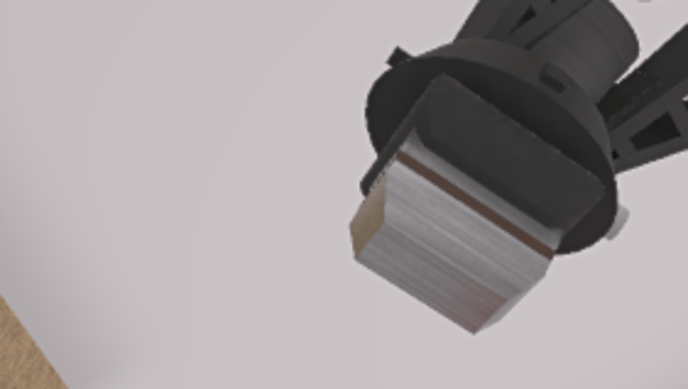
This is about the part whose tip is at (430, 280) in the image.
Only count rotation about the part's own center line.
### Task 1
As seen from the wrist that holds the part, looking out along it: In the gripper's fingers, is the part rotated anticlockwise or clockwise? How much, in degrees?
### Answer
clockwise, 30°
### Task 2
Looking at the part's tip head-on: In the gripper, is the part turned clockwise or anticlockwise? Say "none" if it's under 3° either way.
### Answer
anticlockwise
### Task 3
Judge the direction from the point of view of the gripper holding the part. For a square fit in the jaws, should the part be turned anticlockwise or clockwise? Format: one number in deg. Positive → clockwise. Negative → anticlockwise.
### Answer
-30
